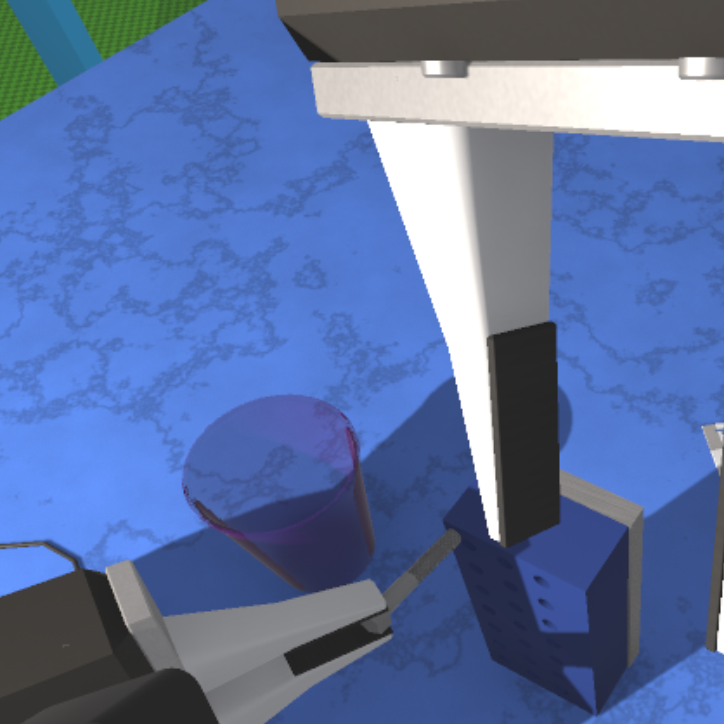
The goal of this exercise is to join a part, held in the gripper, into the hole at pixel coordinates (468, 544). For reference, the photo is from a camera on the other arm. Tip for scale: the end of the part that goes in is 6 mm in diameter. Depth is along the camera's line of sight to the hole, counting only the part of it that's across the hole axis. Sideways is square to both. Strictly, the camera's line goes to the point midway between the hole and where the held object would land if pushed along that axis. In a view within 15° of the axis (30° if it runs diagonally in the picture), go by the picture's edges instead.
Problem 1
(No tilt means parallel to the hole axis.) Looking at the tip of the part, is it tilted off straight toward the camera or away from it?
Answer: Away
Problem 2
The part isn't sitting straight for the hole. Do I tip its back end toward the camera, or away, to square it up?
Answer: Away
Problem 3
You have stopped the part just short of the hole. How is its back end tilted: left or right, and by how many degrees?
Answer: Left, 6°
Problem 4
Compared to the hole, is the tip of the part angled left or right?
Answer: Right.
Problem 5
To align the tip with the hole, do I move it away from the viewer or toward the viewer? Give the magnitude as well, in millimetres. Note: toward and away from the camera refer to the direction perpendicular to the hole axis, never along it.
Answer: 2.2 mm away
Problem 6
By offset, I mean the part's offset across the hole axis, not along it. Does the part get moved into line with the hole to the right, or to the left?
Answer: right
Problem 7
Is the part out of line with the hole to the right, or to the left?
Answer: left
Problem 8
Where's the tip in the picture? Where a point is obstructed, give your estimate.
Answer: (454, 535)
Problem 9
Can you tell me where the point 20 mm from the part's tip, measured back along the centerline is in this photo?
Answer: (415, 574)
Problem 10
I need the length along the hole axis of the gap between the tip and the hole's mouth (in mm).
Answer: 1.1
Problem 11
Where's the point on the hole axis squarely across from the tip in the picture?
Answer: (466, 547)
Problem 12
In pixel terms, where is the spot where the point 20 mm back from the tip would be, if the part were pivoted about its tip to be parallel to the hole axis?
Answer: (418, 581)
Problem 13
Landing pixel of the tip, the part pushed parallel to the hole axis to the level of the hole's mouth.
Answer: (456, 533)
